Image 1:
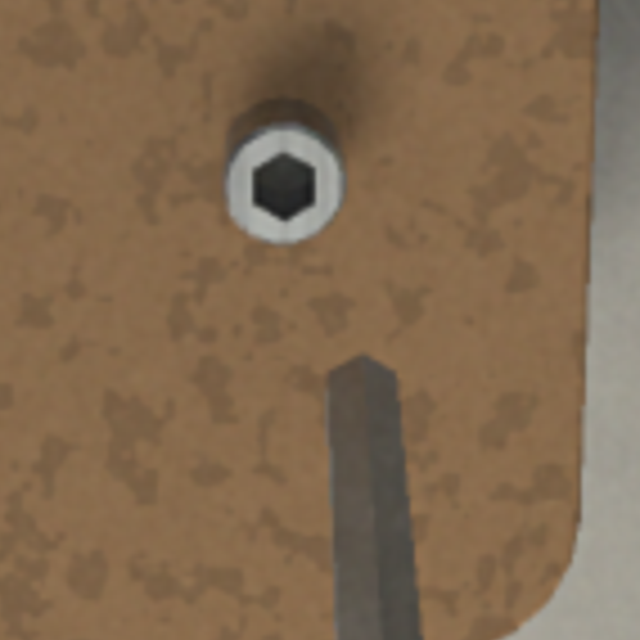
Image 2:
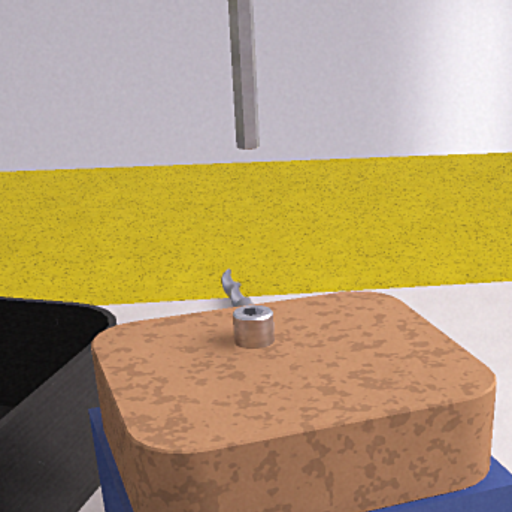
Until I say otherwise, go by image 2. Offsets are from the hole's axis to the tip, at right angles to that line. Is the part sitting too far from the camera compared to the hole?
Yes
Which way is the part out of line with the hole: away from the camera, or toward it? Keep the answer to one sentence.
It is out of line away from the camera.
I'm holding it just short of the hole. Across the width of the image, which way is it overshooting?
To the right.
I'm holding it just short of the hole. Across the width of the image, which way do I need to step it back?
To the left.
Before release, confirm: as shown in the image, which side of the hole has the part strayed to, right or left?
Right
